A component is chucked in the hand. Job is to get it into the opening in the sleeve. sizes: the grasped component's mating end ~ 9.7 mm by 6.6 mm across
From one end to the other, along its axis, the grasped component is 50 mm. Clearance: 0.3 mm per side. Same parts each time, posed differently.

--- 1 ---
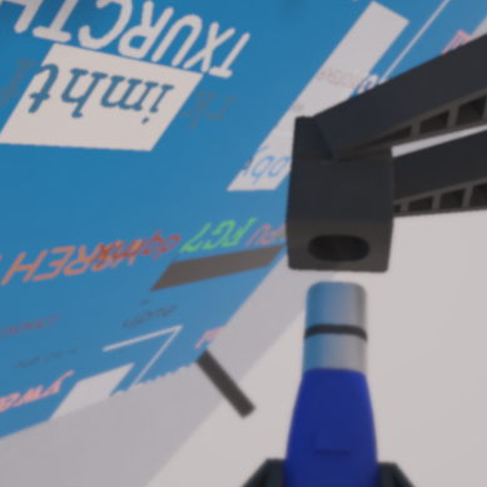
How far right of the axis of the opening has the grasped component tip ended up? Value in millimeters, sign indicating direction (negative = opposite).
0
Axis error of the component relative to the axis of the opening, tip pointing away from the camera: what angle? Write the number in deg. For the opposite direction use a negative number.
0
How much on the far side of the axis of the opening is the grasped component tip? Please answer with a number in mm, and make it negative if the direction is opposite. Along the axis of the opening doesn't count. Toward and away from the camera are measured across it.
0
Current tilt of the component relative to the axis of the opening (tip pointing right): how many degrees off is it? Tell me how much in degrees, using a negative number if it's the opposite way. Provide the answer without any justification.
0
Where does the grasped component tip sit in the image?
(337, 292)
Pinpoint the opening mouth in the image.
(338, 248)
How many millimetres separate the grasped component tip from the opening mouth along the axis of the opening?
9 mm

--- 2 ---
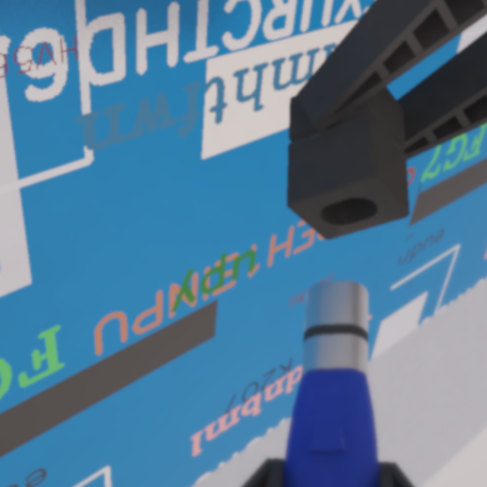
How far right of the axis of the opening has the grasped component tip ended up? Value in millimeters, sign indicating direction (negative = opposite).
-2
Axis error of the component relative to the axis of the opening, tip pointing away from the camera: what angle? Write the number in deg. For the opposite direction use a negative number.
8
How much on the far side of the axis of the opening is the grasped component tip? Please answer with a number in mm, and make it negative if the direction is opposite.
-3
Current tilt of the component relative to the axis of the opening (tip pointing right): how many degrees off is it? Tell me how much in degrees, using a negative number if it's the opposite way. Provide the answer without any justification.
2
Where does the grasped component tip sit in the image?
(337, 292)
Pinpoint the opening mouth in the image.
(348, 211)
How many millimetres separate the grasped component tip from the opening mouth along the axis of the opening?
17 mm

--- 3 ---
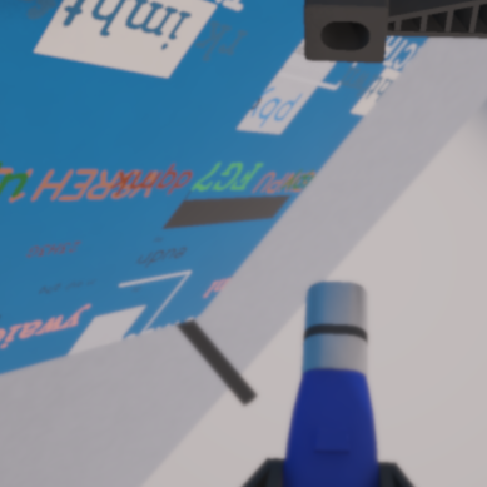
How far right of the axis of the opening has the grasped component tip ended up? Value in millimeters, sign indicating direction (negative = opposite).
0
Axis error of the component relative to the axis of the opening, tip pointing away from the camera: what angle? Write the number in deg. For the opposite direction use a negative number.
0
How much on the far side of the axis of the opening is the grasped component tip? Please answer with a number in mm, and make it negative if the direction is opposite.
0
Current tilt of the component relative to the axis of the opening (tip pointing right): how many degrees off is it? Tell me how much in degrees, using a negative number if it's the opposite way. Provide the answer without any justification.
0
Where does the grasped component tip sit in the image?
(337, 292)
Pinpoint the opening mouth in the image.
(345, 36)
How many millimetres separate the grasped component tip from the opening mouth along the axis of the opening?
64 mm

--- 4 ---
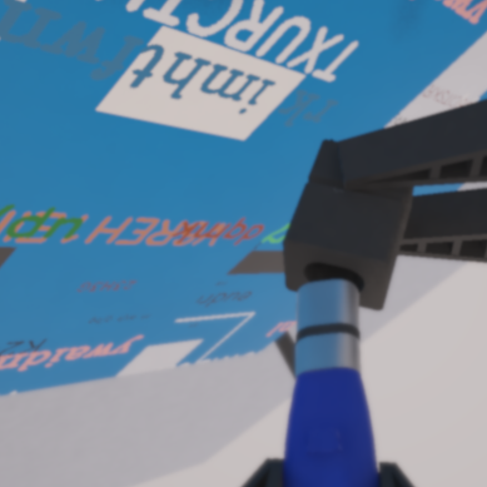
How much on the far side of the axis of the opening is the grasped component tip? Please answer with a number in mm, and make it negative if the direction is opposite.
-2
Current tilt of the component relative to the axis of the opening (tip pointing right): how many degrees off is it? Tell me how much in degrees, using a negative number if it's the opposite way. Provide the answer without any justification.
-16
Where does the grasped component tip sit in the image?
(327, 292)
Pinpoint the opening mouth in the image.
(333, 278)
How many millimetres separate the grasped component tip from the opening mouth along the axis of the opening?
4 mm
